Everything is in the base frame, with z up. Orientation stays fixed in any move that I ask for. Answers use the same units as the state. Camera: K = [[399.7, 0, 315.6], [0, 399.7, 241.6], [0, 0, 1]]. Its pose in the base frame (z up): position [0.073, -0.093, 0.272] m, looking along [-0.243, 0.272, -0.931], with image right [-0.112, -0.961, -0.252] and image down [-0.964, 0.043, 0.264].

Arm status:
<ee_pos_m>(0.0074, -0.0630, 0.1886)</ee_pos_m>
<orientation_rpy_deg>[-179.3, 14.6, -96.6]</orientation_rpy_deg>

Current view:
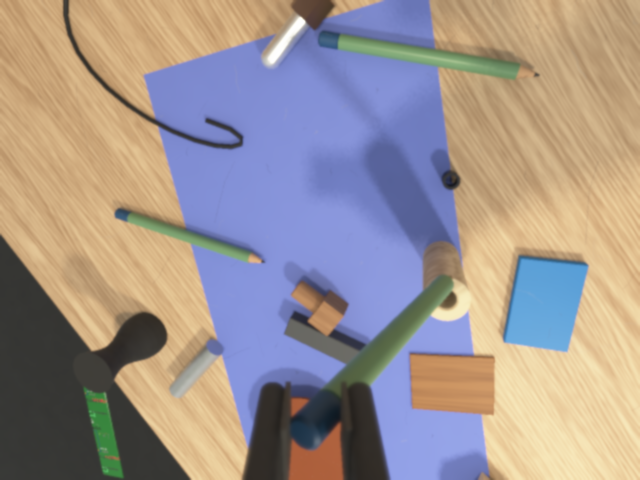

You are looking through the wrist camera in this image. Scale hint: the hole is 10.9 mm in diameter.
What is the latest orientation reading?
[-179.3, 14.6, -96.6]

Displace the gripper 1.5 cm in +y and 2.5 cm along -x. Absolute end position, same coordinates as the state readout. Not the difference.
(-0.0176, -0.0480, 0.1886)

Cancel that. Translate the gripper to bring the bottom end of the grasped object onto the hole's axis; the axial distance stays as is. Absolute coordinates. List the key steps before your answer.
Now at (0.0074, -0.0630, 0.1886)
Move by (-0.0131, 0.0027, 0.0000)
x: 0.0074 - 0.0131 = -0.0057
y: -0.0630 + 0.0027 = -0.0603
z: 0.1886 + 0.0000 = 0.1886
So: (-0.0057, -0.0603, 0.1886)
